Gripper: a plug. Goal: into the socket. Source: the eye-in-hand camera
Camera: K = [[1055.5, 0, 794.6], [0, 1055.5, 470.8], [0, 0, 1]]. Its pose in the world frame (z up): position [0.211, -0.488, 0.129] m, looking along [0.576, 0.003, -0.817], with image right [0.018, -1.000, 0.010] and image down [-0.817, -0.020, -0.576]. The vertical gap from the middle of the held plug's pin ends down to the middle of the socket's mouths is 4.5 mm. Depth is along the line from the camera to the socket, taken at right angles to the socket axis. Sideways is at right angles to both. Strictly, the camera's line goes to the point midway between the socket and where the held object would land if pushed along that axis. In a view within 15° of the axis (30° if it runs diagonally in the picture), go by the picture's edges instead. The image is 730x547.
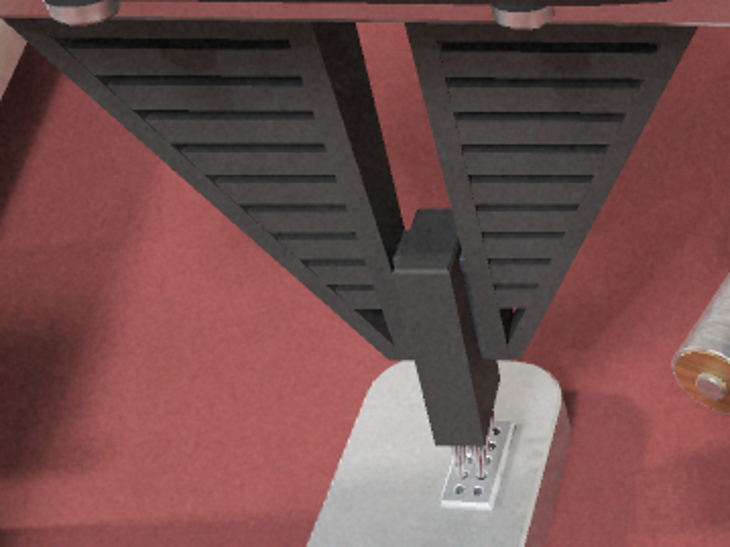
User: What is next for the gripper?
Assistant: Swing the plug's tail end 7° left and 10° to the near side, pivoting on its tip. Twist it 8° clockwise, as seen from its tail end. Move the plug 0.0019 m to the far side. Then slide it straight in.
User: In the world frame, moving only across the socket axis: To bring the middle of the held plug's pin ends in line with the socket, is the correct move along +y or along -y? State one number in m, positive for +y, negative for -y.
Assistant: +0.0013
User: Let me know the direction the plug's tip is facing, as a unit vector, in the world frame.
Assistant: [-0.20, 0.03, -0.98]
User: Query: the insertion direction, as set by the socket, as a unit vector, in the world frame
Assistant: [0.00, 0.00, -1.00]
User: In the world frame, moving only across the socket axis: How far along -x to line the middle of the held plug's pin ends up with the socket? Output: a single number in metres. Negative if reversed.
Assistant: -0.0014
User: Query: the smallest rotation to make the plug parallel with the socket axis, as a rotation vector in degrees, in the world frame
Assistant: [-2, -12, 0]
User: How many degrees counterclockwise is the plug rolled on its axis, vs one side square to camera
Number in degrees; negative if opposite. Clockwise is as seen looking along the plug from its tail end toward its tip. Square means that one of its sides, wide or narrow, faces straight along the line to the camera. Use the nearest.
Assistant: -16
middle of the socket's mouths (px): (477, 459)
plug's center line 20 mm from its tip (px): (451, 326)
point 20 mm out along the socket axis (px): (439, 364)
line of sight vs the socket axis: 39°
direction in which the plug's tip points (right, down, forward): [-0.05, 0.73, 0.68]
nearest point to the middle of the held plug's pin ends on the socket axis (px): (469, 440)
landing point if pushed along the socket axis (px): (485, 468)
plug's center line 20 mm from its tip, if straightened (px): (437, 348)
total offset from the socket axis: 0.0019 m
